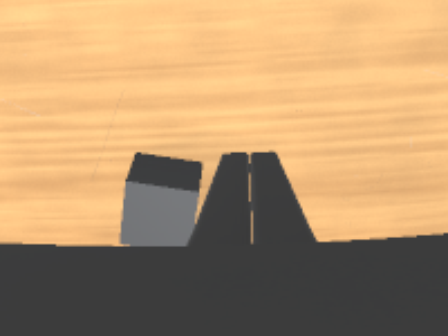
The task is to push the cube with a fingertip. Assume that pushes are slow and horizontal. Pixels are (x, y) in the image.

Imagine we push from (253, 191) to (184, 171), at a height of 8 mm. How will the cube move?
It slides, and turns counterclockwise by about 35° (seen from above).
